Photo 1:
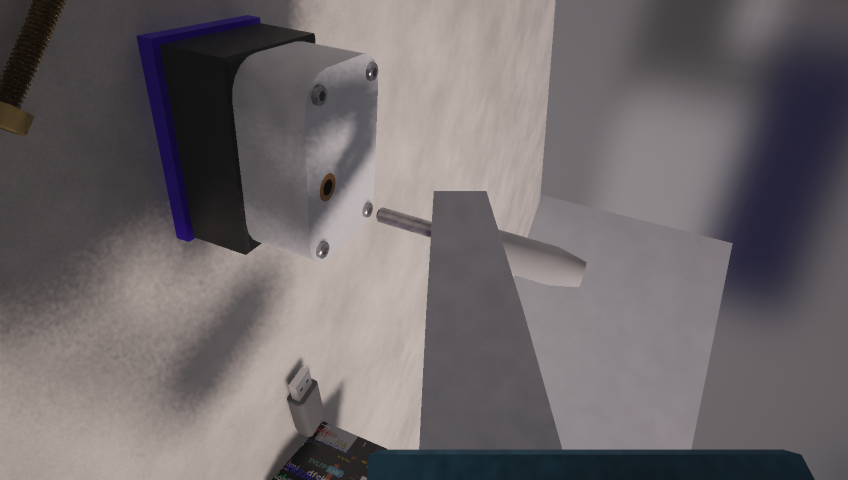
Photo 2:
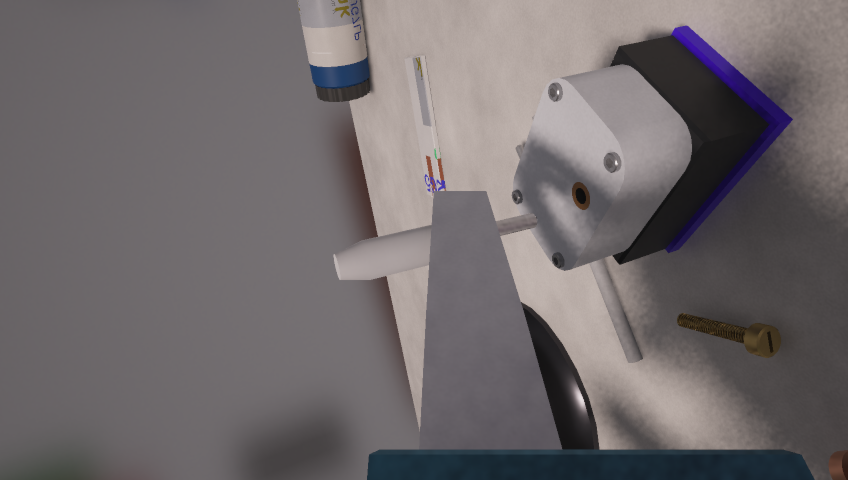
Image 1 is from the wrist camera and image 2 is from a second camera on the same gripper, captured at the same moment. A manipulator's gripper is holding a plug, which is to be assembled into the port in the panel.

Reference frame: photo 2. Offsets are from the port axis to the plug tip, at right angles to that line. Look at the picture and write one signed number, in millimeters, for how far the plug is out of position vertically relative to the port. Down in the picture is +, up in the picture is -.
+2.6 mm

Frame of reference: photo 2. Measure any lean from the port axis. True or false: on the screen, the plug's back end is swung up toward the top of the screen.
True

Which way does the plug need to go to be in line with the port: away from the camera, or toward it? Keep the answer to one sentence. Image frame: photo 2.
It needs to go away from the camera.
